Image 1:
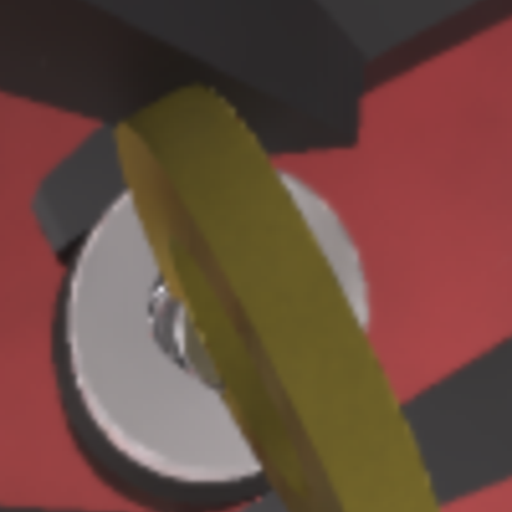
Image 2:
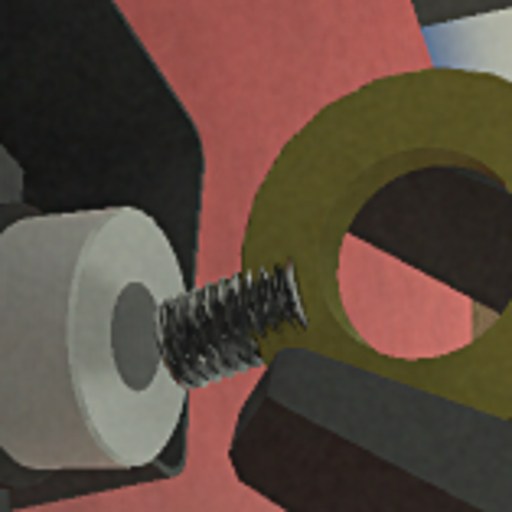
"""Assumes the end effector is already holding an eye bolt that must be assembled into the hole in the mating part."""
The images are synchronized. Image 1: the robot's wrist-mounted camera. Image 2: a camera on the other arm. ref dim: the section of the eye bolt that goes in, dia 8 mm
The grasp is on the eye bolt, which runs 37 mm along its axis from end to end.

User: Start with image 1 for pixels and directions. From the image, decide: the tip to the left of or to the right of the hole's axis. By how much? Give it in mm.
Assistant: 1.4 mm left
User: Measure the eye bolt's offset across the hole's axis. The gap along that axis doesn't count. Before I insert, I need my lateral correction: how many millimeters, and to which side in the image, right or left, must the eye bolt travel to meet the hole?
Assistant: 1.4 mm, right
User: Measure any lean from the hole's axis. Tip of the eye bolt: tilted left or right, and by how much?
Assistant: Left by 8°
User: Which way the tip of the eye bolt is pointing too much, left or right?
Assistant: It points too much to the left.
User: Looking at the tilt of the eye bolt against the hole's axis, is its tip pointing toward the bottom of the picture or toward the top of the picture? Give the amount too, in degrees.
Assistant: 13° up
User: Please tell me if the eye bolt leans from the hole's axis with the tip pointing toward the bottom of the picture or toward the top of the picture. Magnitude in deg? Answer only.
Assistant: 13° up
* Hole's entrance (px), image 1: [219, 313]
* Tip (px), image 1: [202, 305]
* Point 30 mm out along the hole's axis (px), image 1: [255, 237]
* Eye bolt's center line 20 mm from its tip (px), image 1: [264, 342]
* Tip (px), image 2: [175, 346]
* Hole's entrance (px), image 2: [137, 336]
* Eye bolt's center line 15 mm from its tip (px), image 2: [341, 287]
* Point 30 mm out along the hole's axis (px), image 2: [491, 319]
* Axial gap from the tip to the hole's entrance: 3.1 mm
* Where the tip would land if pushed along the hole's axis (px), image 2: [143, 348]
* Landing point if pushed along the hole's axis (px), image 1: [199, 311]
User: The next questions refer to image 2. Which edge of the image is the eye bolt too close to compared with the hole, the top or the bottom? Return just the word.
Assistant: bottom
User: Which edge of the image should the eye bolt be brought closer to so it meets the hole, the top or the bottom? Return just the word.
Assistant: top
